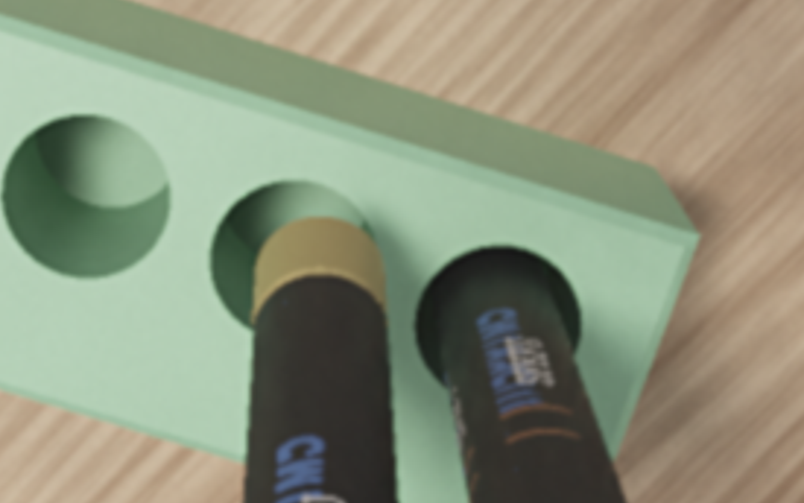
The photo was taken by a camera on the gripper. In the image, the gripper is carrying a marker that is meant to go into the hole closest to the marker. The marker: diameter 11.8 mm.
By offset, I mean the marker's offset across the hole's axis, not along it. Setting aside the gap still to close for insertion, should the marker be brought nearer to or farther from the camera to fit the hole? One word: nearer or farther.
farther
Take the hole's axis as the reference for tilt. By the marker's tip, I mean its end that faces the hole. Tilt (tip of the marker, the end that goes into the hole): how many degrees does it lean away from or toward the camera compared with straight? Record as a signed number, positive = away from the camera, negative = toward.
-8°
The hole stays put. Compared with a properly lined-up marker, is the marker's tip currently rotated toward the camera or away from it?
The tip is rotated 8° toward the camera.
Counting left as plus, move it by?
2.5 mm
